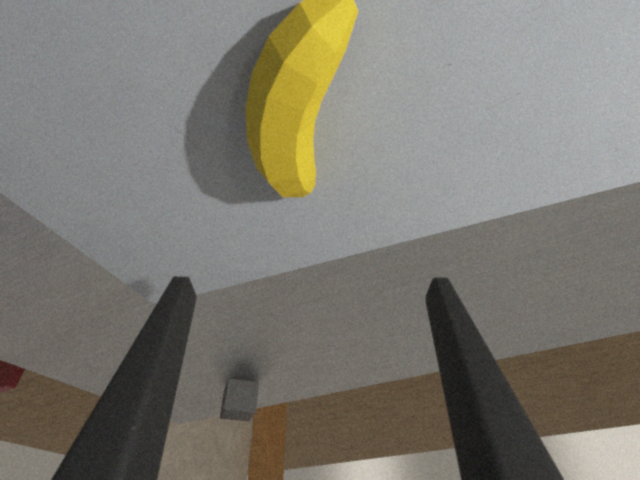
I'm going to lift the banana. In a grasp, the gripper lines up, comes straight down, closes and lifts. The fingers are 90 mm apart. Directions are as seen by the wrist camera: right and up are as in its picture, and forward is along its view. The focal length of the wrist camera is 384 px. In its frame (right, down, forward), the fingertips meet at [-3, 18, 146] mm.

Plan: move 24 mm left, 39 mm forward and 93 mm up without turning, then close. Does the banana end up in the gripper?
Yes.

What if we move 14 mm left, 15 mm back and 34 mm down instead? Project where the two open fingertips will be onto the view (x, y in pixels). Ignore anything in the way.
[137, 391] and [401, 390]

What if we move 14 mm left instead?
[154, 286] and [391, 287]

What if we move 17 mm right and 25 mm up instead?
[237, 219] and [473, 221]

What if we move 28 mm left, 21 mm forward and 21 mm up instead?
[145, 232] and [351, 233]
